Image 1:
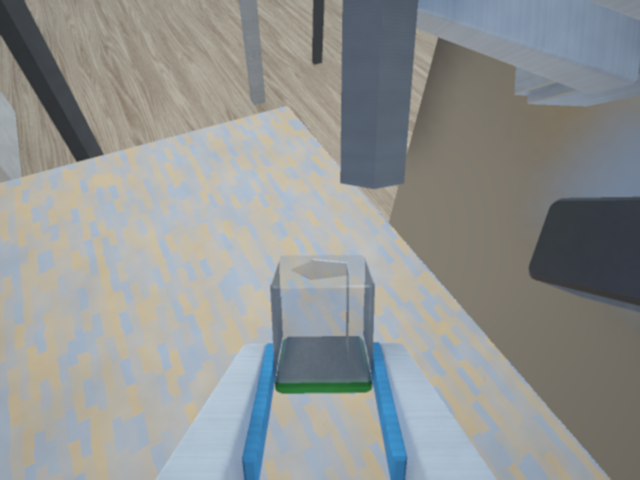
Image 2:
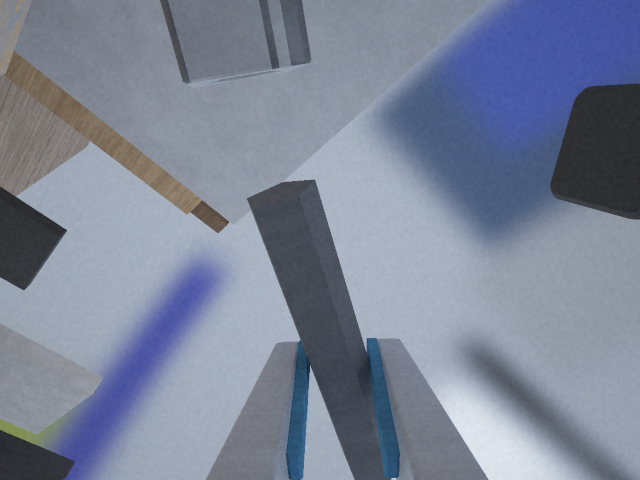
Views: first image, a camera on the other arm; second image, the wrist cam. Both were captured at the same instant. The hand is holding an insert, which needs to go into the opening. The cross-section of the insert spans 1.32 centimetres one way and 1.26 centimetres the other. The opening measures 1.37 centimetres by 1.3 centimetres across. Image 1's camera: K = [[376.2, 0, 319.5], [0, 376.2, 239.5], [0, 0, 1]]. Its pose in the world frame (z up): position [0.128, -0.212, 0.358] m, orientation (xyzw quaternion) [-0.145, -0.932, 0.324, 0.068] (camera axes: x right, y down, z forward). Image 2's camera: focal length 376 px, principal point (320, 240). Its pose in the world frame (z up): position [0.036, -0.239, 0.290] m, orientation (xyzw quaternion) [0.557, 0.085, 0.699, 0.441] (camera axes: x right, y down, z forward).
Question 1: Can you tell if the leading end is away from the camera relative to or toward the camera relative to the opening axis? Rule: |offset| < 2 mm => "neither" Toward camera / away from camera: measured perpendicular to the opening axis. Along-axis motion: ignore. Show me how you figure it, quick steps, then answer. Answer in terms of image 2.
Image 2: leading end at (279, 192), opening at (245, 76)
Image 1: leading end at (371, 181), opening at (322, 268)
Let g be the gap along the axis, d the offset away from image 2's camera, and s the offset to the right in image 2
s ≈ 1.5 mm
In image 2 it looks 19.3 mm out along the axis: 1.0 g + 0.04 d = 19.3
In image 1 it looks 10.6 mm across the axis (right is positive): -1.0 d + 0.08 s = 10.6
Solving: g = 19.7 mm, d = -10.5 mm
Answer: Toward
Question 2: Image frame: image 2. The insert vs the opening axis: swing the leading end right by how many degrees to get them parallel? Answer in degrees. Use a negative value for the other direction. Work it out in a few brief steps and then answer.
Leading end at (279, 192)
50 mm back along its center line: (348, 393)
If it were straight, that would be at (323, 402)
The difference has a component of 25.7 px right
At about 4.37 px/mm, that's 25.7 / 4.37 = 5.9 mm
Its back end leans asin(5.9 / 50) = 7° that way, so its leading end points left
Answer: 7
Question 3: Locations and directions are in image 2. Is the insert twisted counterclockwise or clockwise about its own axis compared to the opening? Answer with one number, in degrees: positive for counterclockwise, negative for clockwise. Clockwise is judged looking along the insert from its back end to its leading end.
15
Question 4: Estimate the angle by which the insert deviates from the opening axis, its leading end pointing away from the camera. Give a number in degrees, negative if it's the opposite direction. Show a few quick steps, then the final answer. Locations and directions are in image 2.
Leading end at (279, 192)
50 mm back along its center line: (348, 393)
If it were straight, that would be at (323, 402)
The difference has a component of 0.8 px away from the camera
At about 3.36 px/mm, that's 0.8 / 3.36 = 0.2 mm
Its back end leans asin(0.2 / 50) = 0° that way
Answer: 0
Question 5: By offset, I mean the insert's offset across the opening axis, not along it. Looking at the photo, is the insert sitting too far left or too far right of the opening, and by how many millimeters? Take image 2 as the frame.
Too far right, 1.5 mm
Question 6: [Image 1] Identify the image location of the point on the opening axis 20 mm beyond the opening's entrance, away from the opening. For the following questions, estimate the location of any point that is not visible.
(321, 180)
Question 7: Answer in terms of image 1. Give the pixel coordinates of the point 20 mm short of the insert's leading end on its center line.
(375, 78)
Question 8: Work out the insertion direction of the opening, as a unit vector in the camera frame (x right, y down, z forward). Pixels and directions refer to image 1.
[0.01, 0.96, 0.26]
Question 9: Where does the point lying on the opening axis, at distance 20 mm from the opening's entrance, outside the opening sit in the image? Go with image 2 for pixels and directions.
(269, 182)
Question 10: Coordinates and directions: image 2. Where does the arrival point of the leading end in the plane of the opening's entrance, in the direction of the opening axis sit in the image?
(253, 72)
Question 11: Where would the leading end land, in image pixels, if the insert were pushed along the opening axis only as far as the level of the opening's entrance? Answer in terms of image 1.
(369, 268)
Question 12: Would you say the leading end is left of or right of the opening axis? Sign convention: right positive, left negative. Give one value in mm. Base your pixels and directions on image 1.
10.6
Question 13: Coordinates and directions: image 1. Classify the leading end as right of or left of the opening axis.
Right
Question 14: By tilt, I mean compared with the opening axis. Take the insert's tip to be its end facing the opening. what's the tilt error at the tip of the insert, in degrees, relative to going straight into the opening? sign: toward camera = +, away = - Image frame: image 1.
-7°
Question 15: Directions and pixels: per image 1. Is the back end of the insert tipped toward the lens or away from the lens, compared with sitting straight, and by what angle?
Toward the lens, 7°
